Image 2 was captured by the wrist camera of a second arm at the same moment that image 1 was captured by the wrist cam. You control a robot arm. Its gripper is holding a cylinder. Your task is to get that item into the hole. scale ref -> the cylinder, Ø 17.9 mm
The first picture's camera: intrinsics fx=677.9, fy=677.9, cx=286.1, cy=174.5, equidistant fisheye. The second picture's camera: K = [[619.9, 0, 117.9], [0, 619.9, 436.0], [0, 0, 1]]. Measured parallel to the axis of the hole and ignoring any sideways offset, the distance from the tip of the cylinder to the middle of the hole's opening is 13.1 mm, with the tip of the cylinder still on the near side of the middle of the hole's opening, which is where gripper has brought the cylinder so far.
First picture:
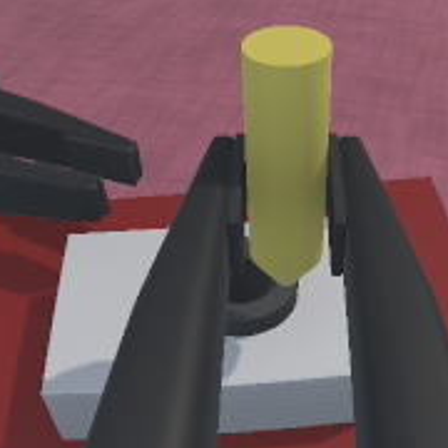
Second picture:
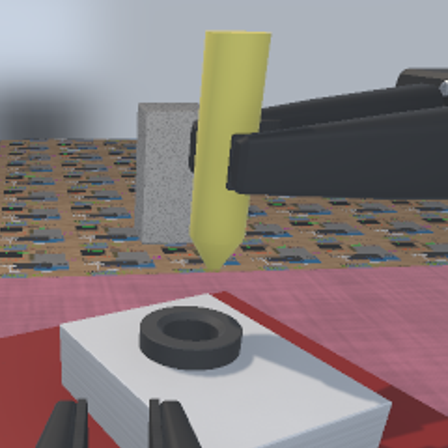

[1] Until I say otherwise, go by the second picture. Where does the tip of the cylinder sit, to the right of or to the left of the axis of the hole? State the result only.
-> right
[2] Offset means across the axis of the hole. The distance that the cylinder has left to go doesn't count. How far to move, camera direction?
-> 18.7 mm toward the camera.
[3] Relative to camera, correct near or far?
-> Near
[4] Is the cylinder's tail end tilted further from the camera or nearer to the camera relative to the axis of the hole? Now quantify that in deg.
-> 0°
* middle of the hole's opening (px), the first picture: (239, 275)
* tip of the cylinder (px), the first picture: (286, 279)
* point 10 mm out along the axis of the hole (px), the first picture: (238, 250)
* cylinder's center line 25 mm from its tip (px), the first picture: (286, 205)
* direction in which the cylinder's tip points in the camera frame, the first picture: [0.00, 0.79, 0.61]
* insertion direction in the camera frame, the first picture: [0.00, 0.79, 0.61]
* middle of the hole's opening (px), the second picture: (191, 325)
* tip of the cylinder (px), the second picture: (213, 267)
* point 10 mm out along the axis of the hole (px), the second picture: (193, 296)
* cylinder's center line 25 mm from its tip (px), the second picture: (221, 189)
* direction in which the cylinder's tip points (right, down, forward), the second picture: [-0.02, 0.82, 0.57]
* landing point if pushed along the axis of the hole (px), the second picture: (209, 304)
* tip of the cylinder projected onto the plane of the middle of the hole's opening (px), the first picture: (286, 313)
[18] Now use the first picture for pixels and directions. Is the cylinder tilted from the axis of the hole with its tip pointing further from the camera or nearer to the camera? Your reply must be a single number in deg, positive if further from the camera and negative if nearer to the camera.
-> 0
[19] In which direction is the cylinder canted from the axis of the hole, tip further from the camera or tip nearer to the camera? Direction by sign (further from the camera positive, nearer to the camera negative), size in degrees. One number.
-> 0
